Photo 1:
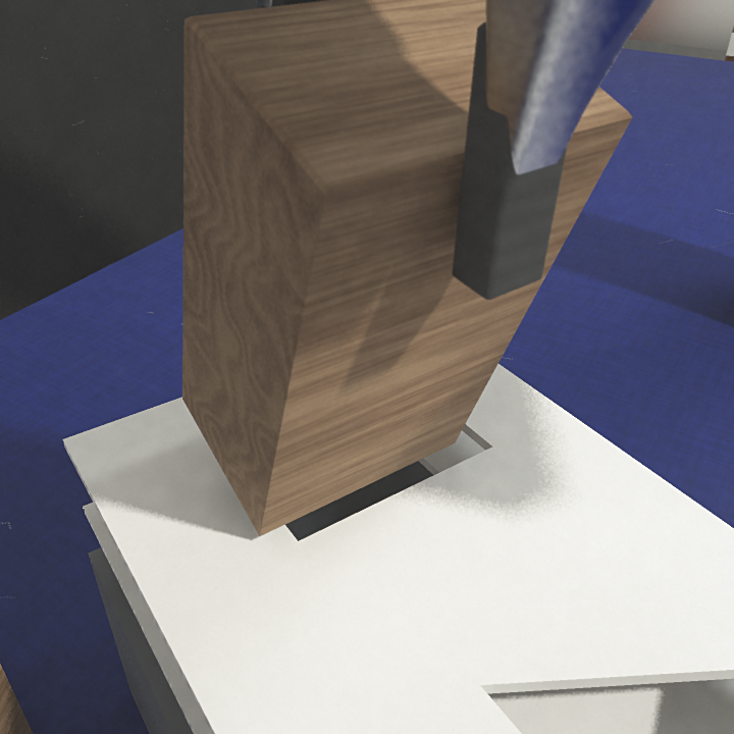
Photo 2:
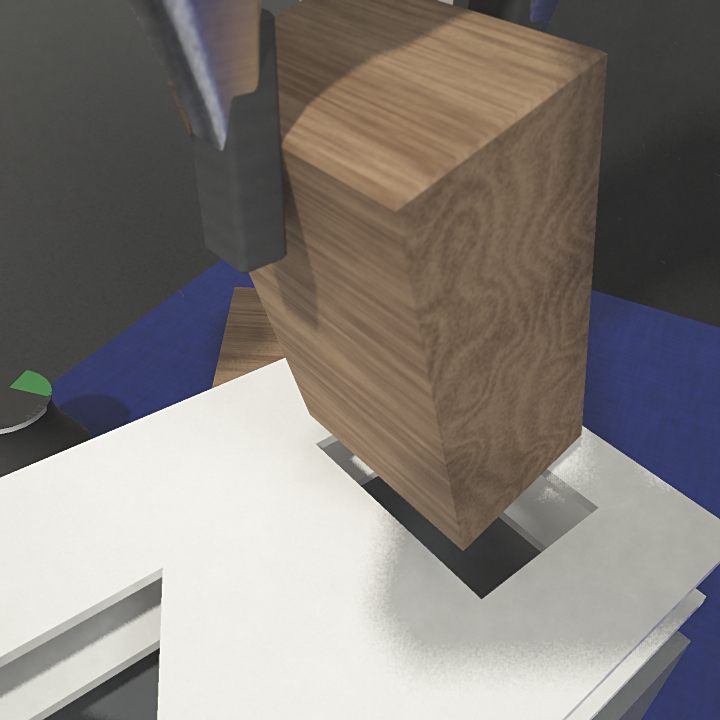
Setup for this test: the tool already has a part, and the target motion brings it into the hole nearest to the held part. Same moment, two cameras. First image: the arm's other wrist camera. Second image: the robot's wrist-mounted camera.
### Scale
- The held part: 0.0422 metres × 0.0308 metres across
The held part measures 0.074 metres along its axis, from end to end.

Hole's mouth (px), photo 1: [354, 442]
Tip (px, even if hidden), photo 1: [321, 423]
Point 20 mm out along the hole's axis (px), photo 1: [353, 358]
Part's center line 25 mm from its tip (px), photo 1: [343, 340]
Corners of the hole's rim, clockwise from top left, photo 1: [217, 437], [396, 367], [492, 446], [298, 541]
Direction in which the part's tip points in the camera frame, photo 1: [-0.19, 0.60, 0.78]
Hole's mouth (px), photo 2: [453, 474]
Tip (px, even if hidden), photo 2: [438, 425]
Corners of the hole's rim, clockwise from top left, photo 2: [315, 443], [432, 383], [598, 507], [481, 599]
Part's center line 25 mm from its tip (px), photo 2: [422, 341]
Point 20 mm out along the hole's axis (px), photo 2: [471, 395]
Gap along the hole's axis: 7 mm
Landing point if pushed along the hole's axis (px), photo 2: [433, 452]
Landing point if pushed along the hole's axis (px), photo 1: [322, 451]

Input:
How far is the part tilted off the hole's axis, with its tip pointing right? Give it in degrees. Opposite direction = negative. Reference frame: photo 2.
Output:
12.0

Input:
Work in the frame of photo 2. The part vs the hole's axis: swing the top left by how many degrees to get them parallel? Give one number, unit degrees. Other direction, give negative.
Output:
-12.0

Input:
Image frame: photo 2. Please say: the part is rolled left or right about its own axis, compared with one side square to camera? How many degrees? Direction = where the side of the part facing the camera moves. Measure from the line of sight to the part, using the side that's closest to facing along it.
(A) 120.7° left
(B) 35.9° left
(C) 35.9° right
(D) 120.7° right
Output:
C

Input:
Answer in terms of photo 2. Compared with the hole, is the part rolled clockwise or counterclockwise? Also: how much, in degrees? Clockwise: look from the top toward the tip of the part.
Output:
0.3° counterclockwise

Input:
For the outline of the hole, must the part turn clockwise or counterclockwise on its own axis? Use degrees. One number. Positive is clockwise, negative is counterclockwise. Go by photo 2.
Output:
0.3

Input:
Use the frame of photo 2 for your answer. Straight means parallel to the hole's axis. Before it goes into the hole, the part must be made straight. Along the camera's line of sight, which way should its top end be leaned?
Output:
Away from the camera

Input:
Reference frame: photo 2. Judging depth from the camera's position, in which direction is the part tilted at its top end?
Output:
Toward the camera's position

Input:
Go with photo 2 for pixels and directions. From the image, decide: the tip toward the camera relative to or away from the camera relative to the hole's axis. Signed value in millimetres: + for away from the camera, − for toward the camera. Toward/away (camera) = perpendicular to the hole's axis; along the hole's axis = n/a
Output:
5

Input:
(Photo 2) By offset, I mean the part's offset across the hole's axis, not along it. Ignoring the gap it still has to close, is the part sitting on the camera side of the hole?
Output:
No

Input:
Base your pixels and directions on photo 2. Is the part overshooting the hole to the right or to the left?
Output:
left

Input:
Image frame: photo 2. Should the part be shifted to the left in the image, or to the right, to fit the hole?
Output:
It should be shifted to the right.

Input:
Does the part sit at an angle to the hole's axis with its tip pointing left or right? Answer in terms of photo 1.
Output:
Left
